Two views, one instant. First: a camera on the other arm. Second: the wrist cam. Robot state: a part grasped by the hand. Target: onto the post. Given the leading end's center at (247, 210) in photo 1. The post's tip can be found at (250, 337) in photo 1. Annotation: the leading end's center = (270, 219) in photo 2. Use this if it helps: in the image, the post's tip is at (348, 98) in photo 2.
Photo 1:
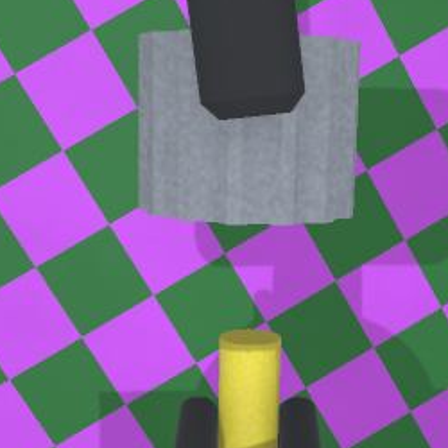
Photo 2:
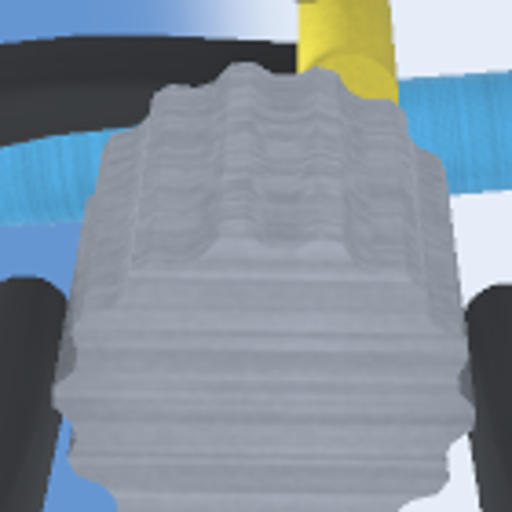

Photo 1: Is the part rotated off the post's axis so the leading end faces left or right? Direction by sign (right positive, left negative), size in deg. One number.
0
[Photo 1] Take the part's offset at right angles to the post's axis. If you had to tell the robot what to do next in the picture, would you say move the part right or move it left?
I'd say move it right.
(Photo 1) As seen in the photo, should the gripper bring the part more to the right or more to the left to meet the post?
It should bring it more to the right.
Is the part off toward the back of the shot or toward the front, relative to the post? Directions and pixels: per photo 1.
Toward the front
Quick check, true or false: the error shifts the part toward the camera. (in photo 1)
True
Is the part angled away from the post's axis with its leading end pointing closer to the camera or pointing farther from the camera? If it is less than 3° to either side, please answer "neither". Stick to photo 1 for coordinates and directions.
neither
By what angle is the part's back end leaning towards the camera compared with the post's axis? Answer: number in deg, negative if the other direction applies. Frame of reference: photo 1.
0
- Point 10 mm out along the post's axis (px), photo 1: (252, 267)
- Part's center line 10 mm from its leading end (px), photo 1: (249, 132)
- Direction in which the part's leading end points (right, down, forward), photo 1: [-0.03, 0.98, 0.19]
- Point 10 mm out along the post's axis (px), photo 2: (351, 163)
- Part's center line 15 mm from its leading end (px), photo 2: (267, 344)
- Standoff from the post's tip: 18.7 mm
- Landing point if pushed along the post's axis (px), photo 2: (272, 93)
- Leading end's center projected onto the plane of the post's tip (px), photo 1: (244, 349)
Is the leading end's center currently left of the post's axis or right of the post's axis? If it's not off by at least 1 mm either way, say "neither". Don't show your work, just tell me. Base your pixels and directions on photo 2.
Left
